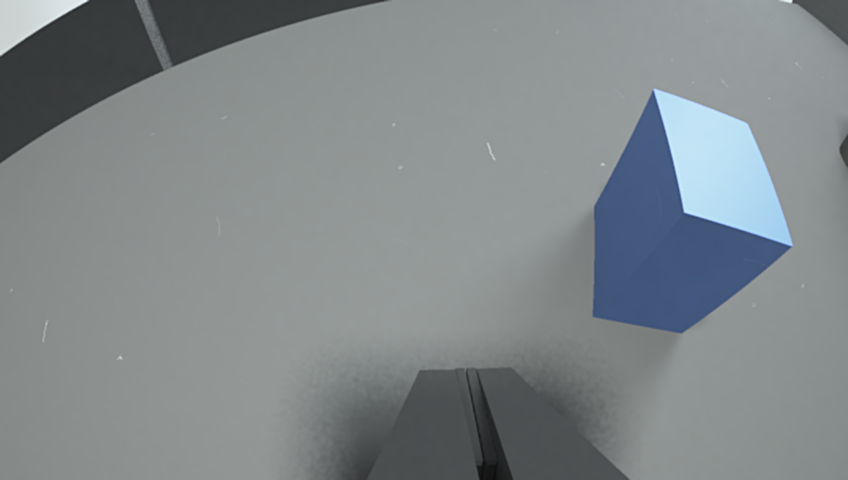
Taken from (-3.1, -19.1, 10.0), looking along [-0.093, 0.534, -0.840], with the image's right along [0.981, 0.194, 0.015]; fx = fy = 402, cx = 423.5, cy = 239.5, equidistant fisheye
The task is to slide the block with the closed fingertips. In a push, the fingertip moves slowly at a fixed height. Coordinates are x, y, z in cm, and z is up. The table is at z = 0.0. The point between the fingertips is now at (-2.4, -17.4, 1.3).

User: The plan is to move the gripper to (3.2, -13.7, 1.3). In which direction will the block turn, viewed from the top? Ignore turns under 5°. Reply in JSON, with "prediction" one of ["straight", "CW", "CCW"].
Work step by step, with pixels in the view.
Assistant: The push goes from (463, 397) to (678, 286).
In the view, it goes mostly right.
The center of mass is at (676, 221). Projected to the push's height, it's at (656, 244).
The push's line passes below the center of mass.
Pushing right, below the center of mass, turns it counterclockwise.
Answer: {"prediction": "CCW"}

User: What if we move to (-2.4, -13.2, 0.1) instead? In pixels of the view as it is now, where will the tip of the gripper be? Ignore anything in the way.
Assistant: (481, 260)

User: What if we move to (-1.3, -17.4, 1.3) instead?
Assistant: (515, 404)

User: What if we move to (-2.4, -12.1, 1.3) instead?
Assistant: (491, 204)

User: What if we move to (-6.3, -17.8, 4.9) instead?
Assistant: (219, 316)
